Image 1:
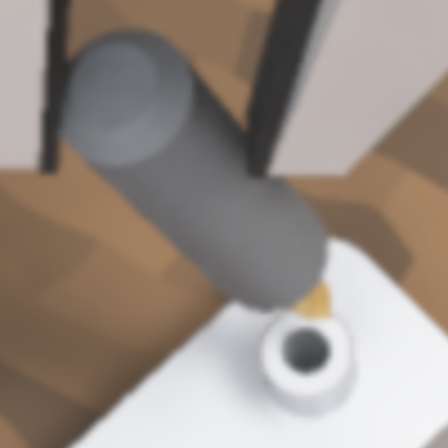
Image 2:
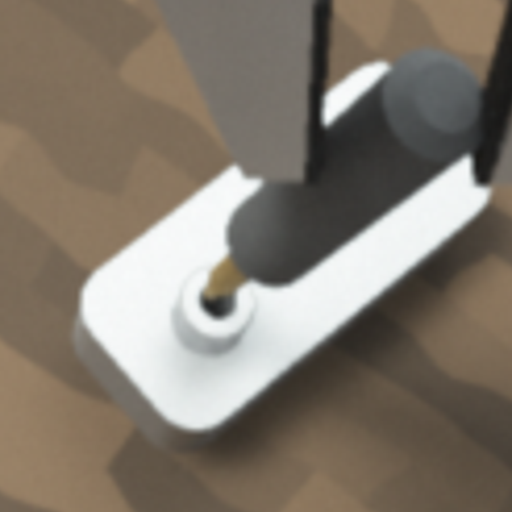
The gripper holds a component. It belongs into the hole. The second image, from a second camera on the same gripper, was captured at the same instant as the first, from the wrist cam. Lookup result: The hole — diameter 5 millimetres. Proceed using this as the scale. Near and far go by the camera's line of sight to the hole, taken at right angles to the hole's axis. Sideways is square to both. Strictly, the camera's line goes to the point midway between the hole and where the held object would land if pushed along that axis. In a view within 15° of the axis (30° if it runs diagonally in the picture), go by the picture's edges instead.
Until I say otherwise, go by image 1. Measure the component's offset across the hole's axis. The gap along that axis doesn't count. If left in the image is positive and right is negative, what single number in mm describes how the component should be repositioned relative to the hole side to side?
+2.6 mm
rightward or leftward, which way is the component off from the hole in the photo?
rightward
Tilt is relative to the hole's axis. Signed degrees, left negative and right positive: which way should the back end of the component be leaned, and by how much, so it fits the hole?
+11°
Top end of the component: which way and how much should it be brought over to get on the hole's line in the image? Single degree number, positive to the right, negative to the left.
11°
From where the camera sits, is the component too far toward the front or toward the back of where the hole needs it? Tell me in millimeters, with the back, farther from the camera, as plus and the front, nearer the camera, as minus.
+1.0 mm
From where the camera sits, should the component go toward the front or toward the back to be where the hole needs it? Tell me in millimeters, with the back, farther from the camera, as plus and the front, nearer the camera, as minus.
-1.0 mm
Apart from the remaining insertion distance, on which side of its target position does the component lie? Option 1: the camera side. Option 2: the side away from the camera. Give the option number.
2
